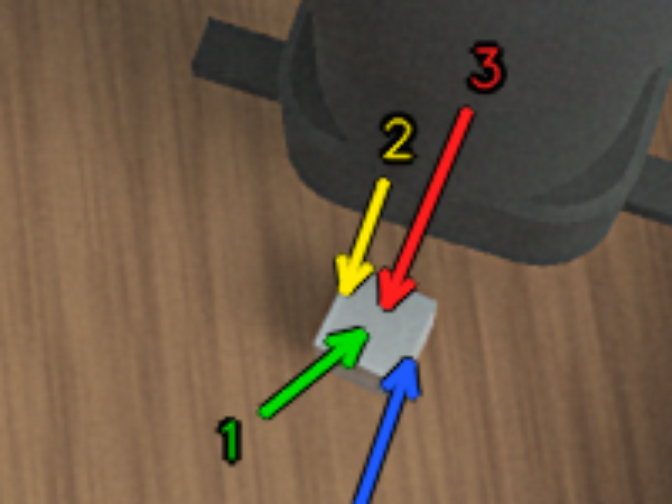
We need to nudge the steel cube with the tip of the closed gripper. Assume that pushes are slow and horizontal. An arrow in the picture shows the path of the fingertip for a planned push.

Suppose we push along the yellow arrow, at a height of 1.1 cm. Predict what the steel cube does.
It slides, and turns counterclockwise by about 15° (seen from above).

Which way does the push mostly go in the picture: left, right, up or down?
down

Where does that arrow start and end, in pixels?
From (383, 182) to (345, 288)
